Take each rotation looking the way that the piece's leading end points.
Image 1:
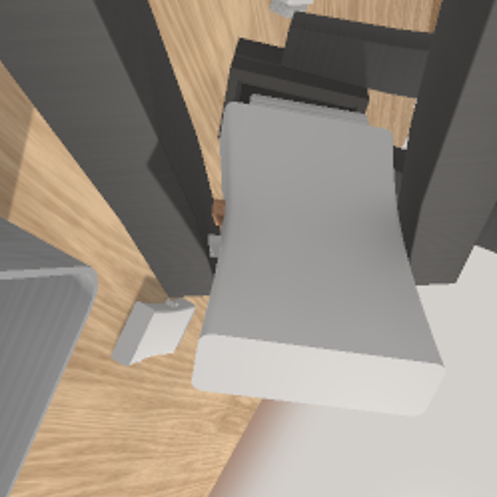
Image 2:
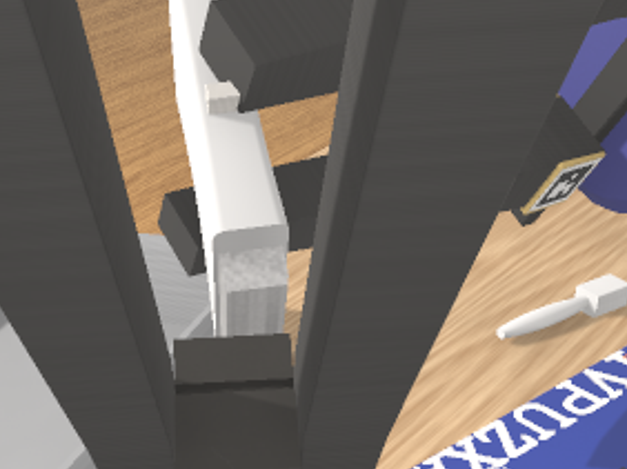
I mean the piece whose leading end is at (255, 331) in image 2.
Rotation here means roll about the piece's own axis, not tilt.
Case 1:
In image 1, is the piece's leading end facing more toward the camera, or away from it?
Away

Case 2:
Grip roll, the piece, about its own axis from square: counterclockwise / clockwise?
Clockwise
